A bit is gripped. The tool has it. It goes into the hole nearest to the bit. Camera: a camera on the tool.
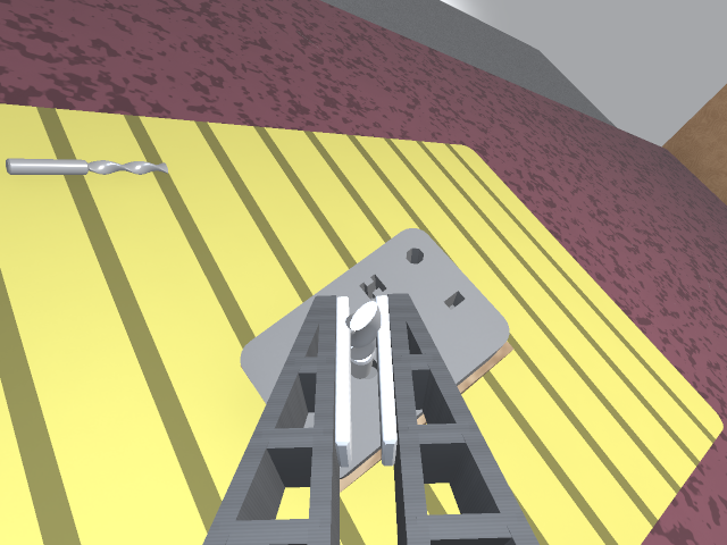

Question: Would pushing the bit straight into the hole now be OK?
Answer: Not yet. Tilt the bit's rear end 4° to the left and 3° toward the top of the picture, pivoting on its leading end. Move the bit 1.2 mm to the right and 4.4 mm toward the top of the picture. Then slide it straight in.
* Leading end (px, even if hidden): (360, 368)
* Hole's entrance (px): (367, 368)
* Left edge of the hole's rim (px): (356, 368)
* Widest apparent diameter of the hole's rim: 22 px
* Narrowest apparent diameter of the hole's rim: 22 px
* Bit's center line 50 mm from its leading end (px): (362, 332)
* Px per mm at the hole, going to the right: 3.0
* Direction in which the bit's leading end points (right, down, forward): [-0.02, 0.32, 0.95]
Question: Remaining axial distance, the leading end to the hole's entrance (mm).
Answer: Unclear when looking along the axis: probably 18 to 36 mm. A side view would help.
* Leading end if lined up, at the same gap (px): (364, 353)
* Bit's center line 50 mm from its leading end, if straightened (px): (346, 320)
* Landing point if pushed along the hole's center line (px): (363, 381)
